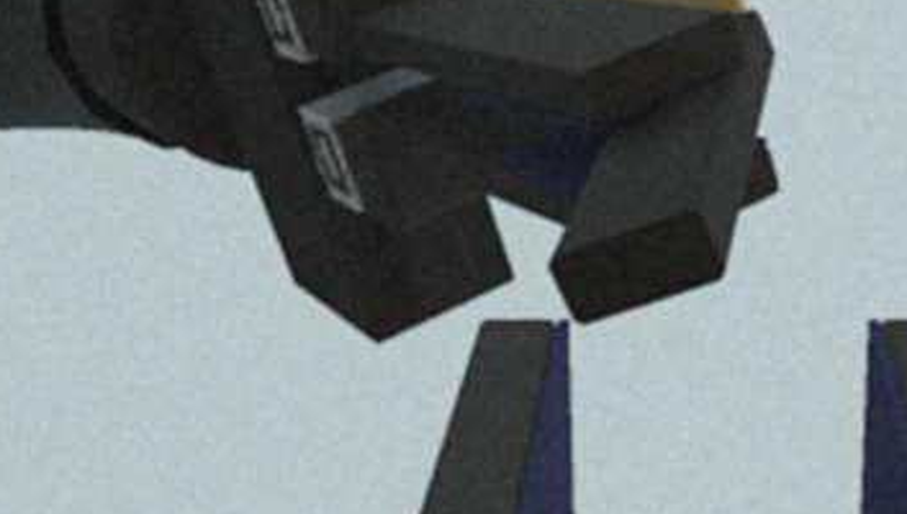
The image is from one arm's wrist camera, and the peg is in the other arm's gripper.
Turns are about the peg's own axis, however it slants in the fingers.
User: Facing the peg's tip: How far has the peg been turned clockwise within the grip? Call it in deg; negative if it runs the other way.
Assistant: -7
